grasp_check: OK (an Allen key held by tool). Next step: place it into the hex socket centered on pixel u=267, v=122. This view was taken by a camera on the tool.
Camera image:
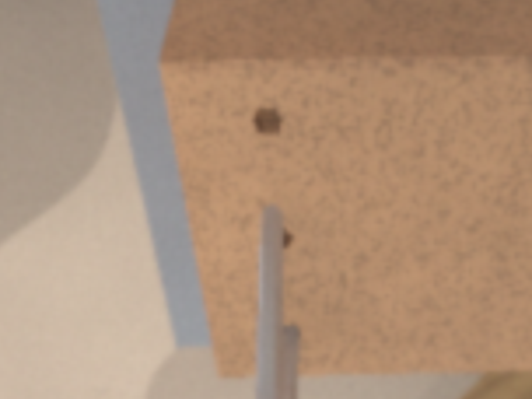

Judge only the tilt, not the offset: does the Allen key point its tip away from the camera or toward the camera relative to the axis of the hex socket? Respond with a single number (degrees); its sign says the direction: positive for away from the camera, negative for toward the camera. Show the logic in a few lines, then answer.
If it were straight, the Allen key would be seen about 32° from end-on
It's seen about 32° from end-on
Its tail end leans 32 - 32 = 0°
Final answer: 0
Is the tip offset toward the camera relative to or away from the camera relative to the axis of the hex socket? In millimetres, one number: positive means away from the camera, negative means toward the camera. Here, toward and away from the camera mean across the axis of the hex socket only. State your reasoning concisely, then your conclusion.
Tip at (272, 214), hex socket at (267, 122)
Gap along the axis ≈ 9.9 mm
Pushed straight in, it lands at (275, 172)
Its miss has a component of 48.6 px away from the camera
Scale that way ≈ 7.28 px/mm
Offset = 48.6 / 7.28 = 6.7 mm
Final answer: 6.7
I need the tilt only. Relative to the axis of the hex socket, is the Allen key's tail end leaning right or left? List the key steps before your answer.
Tip at (272, 214)
30 mm back along its center line: (270, 369)
If it were straight, that would be at (260, 370)
The difference has a component of 10.3 px right
At about 9.38 px/mm, that's 10.3 / 9.38 = 1.1 mm
Its tail end leans asin(1.1 / 30) = 2° that way, so its tip points left
Final answer: Right
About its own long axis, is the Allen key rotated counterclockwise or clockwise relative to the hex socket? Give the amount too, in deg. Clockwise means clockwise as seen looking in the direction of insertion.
Unclear from this view: somewhere between 18° clockwise and 18° counterclockwise. I'd look again from closer, or from another side.
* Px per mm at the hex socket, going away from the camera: 7.6
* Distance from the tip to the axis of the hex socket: 6.9 mm
